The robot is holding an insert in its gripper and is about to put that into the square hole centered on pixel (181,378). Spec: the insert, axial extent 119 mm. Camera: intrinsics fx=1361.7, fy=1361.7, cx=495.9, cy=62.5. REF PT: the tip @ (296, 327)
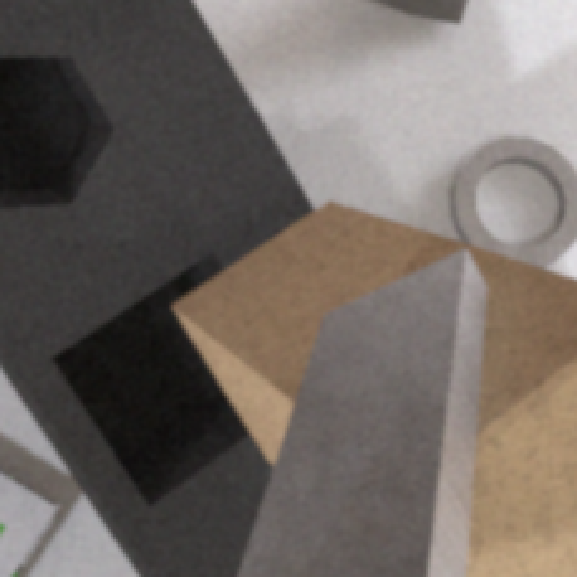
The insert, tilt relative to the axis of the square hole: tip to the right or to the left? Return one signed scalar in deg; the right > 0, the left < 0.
0
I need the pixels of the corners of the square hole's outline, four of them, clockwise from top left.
(51, 358), (213, 251), (302, 397), (149, 507)
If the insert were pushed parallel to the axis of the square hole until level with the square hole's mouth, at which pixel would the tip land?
(274, 313)
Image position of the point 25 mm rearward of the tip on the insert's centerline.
(338, 353)
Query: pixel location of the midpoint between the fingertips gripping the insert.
(474, 421)
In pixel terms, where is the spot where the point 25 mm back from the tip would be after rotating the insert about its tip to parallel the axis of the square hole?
(338, 353)
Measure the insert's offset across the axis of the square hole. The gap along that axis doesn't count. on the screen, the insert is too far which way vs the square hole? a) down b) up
b
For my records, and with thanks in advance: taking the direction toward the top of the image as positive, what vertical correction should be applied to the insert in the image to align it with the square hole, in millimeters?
-11.2 mm
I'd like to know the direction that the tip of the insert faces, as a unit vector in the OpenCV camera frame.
[-0.43, -0.01, 0.90]
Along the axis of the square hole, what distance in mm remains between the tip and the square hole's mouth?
14.8 mm
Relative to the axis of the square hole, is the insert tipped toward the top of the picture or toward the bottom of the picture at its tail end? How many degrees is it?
0 deg
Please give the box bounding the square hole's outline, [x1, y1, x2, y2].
[51, 251, 302, 507]
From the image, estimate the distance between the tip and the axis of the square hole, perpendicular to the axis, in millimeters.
22.1
